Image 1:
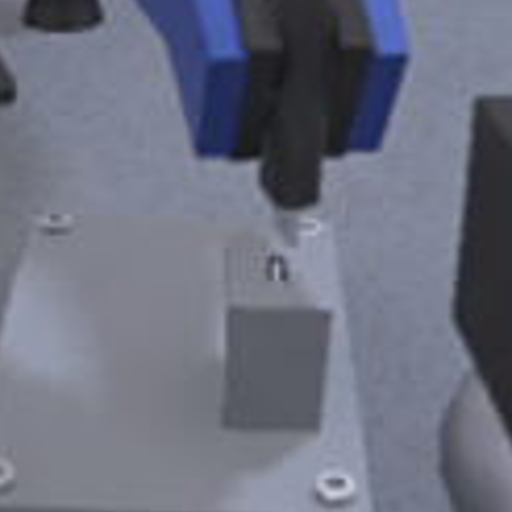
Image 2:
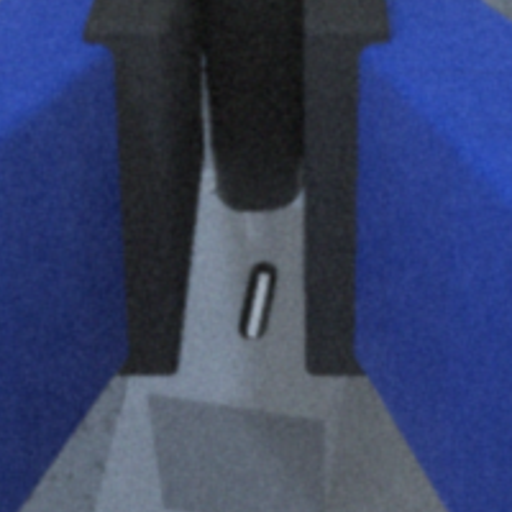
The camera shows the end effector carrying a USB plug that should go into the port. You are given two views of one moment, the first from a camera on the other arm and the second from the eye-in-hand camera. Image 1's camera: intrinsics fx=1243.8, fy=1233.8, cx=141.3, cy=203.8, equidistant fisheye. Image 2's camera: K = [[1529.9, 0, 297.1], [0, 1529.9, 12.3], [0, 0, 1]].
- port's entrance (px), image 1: (277, 269)
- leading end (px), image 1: (286, 234)
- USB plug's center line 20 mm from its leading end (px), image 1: (293, 114)
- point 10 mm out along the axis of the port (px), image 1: (280, 214)
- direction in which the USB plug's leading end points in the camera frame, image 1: [0.00, 0.88, 0.47]
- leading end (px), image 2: (257, 208)
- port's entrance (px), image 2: (258, 300)
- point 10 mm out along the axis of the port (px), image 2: (256, 240)
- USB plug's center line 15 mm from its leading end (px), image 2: (253, 107)
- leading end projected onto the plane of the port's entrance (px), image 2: (259, 261)
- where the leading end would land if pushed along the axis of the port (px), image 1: (282, 283)
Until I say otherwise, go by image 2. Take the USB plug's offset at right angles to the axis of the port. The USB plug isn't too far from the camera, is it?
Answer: Yes, it is.
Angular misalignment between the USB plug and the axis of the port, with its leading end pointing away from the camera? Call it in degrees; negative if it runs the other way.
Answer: +1
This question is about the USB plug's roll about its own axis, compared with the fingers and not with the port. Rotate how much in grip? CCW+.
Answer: -8°
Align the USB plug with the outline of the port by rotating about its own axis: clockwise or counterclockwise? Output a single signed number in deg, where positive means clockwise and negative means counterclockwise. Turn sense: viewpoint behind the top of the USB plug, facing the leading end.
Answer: +17
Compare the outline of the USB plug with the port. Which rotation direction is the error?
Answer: Counterclockwise
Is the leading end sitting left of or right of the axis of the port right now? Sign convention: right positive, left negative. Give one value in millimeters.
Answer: +0.2
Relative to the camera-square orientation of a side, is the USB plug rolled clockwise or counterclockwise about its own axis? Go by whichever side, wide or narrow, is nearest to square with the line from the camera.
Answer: counterclockwise
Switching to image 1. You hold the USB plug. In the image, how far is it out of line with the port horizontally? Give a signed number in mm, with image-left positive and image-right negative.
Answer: -1.0 mm
